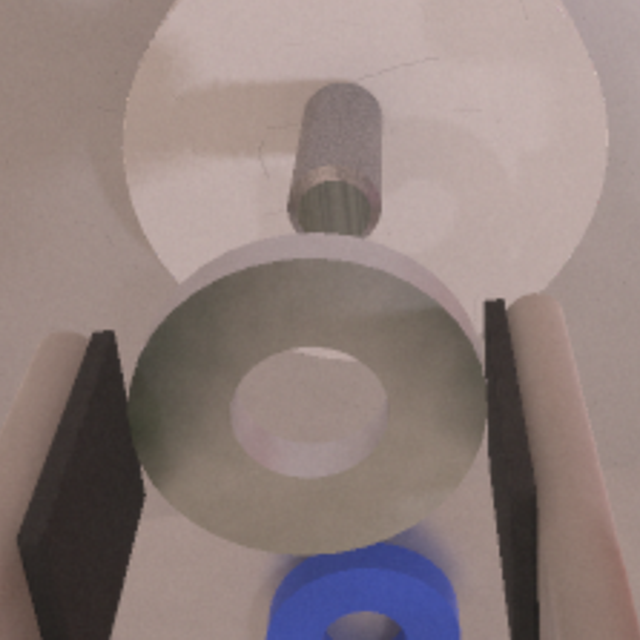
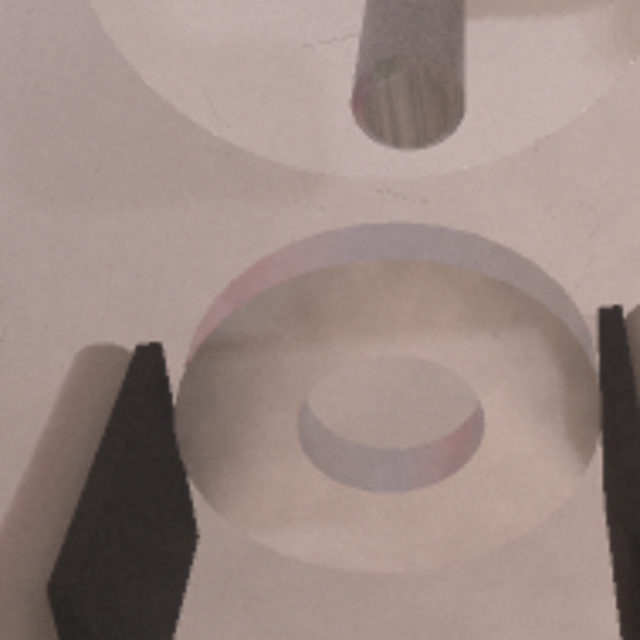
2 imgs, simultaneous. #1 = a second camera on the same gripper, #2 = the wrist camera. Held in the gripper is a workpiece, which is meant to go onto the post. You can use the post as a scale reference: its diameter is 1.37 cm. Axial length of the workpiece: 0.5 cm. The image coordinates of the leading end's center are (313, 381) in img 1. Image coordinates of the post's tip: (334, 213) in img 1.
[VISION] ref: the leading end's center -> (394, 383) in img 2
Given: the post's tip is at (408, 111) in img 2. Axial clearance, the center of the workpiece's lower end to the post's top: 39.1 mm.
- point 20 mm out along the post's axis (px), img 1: (326, 296)
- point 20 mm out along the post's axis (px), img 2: (400, 221)
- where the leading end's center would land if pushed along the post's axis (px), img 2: (411, 129)
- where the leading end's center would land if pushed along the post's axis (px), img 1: (331, 196)
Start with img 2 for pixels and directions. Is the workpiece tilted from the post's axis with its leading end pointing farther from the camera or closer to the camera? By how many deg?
0°
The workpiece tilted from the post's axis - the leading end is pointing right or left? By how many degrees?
0°
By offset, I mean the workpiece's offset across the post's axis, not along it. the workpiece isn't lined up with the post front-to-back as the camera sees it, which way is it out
back, away from the camera
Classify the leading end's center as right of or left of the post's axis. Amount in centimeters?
right, 0.05 cm
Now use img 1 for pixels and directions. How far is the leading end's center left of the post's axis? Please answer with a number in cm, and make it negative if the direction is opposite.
+0.05
